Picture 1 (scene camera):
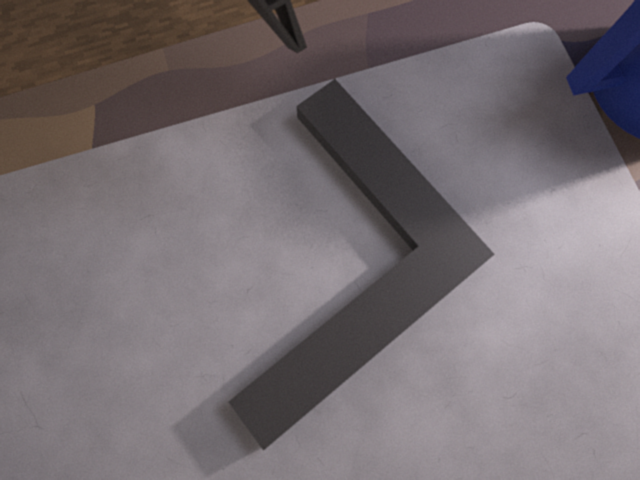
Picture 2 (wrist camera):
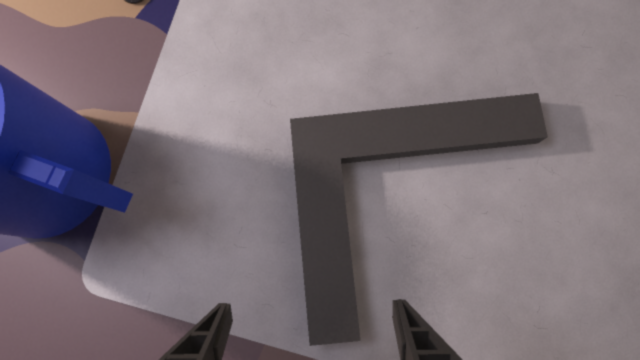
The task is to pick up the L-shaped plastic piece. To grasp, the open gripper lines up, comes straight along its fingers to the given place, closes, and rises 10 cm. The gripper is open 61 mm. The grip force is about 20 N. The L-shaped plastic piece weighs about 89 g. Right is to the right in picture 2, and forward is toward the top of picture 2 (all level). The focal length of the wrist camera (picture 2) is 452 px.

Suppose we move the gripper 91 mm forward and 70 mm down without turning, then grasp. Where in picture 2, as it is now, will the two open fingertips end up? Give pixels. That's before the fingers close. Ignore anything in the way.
[266, 139] and [372, 135]

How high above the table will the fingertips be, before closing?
29 mm

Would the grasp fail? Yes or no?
Yes

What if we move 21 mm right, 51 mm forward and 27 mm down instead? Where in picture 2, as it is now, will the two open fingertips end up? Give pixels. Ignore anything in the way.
[293, 194] and [426, 190]

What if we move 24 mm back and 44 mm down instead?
[251, 358] and [382, 356]

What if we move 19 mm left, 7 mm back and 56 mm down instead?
[219, 317] and [341, 315]
